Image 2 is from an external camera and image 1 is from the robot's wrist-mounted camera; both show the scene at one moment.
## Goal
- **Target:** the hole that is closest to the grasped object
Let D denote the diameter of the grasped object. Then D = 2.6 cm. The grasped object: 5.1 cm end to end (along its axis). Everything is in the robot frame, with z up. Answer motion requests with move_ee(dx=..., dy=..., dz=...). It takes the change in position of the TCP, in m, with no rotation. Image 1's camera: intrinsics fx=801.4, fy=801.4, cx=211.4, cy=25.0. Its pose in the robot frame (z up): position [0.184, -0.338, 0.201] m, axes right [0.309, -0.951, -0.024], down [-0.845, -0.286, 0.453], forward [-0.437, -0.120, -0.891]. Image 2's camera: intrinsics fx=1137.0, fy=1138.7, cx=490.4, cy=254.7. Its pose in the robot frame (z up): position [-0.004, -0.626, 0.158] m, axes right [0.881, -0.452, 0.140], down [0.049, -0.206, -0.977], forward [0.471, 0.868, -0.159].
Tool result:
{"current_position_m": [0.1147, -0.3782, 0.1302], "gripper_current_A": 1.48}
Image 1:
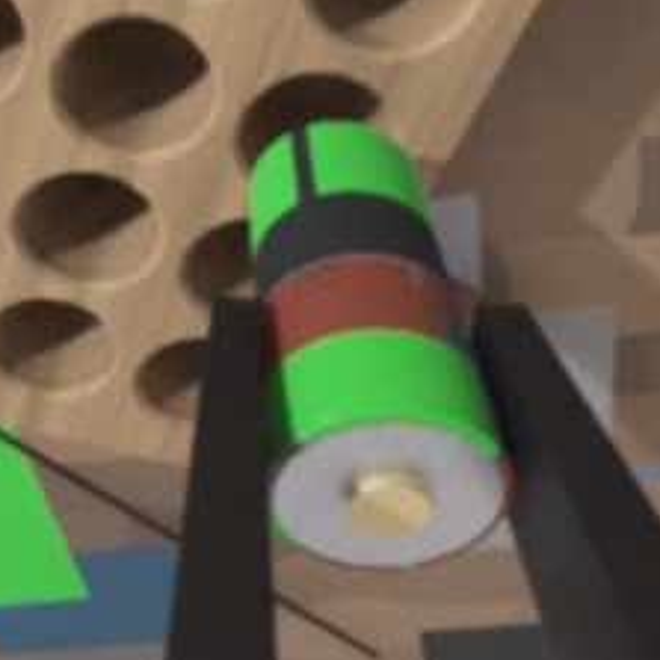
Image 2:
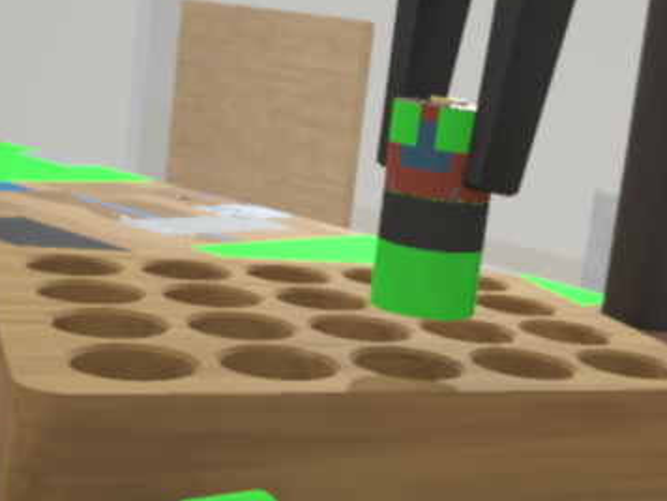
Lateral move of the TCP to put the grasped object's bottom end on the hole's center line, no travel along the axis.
move_ee(dx=-0.0015, dy=0.0007, dz=0.0000)
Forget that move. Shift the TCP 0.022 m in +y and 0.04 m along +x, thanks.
move_ee(dx=0.0400, dy=0.0220, dz=0.0000)
